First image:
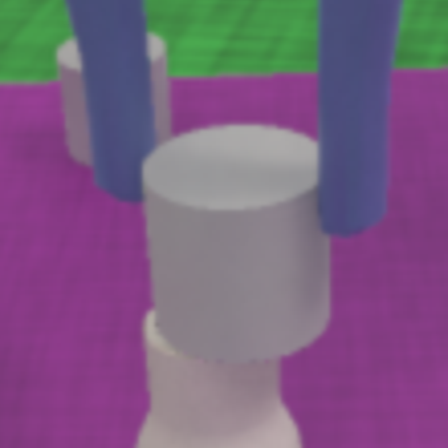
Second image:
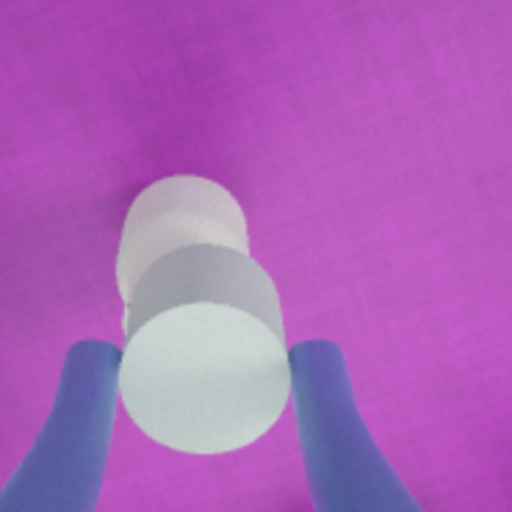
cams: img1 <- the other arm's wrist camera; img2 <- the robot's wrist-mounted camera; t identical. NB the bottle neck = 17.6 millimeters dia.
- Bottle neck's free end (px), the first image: (210, 321)
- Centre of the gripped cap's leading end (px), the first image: (242, 317)
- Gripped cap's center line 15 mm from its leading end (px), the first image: (237, 214)
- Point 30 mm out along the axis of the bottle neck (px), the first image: (196, 103)
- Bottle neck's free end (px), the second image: (180, 325)
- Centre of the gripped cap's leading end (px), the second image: (204, 313)
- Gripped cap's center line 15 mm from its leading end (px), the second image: (204, 358)
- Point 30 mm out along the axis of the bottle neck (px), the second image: (175, 427)
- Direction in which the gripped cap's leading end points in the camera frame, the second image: [0.00, -0.35, 0.94]
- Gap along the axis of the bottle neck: 0 mm
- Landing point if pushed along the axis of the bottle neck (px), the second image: (204, 312)
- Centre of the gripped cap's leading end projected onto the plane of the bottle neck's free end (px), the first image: (242, 318)

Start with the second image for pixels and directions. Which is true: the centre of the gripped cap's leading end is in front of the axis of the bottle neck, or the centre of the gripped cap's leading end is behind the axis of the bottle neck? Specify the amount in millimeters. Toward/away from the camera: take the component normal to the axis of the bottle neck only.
2 mm in front

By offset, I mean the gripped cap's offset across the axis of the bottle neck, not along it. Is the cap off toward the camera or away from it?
toward

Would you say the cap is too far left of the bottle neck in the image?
No

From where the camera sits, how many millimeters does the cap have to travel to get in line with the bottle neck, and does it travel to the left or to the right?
4 mm, to the left
